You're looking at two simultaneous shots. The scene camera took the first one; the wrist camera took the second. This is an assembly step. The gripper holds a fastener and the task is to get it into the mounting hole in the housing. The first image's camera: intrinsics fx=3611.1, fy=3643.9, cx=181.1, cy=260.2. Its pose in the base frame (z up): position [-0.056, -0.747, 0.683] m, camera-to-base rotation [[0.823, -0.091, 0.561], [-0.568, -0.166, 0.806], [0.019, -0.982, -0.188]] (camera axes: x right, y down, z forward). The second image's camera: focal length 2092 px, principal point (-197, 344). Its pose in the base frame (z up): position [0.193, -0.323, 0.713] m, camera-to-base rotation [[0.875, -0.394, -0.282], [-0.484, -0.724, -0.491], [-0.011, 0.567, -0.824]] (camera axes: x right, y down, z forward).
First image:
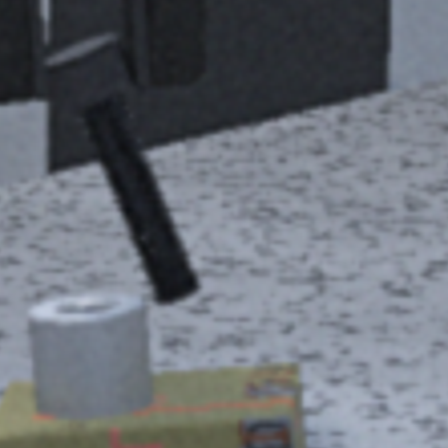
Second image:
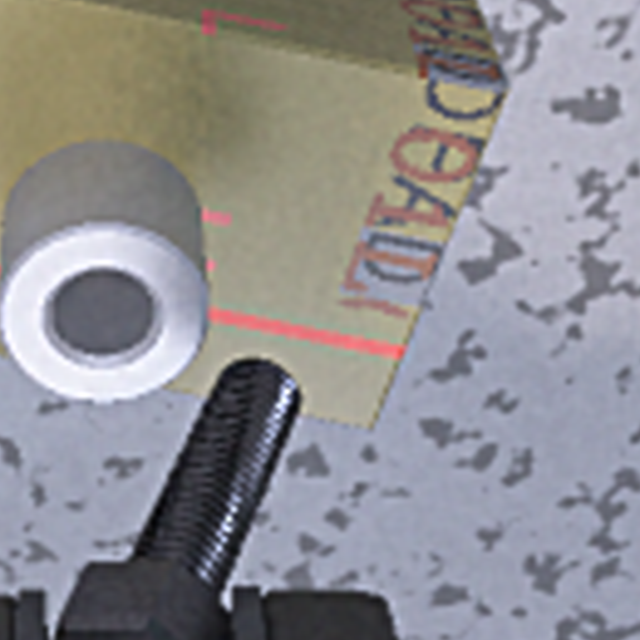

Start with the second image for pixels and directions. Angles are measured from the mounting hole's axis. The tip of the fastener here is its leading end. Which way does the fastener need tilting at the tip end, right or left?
Left
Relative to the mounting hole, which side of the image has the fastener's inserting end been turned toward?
Right
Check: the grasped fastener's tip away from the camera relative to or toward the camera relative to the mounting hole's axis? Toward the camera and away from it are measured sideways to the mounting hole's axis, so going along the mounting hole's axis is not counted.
away
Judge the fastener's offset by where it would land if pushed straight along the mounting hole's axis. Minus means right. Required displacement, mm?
9.8 mm
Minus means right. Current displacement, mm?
-9.8 mm
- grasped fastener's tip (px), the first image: (179, 296)
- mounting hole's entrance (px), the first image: (86, 306)
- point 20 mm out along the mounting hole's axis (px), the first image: (71, 137)
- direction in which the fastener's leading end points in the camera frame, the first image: [0.38, 0.90, 0.20]
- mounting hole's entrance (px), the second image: (102, 318)
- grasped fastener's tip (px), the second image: (258, 393)
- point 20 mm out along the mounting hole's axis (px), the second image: (105, 503)
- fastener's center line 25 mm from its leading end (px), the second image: (154, 622)
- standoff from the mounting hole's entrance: 1.0 mm
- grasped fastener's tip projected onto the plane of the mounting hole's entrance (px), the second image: (257, 385)
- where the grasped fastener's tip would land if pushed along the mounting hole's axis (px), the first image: (180, 304)
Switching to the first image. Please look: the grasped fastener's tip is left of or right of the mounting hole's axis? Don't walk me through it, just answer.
right
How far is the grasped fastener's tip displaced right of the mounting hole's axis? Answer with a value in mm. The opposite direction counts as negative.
10.9
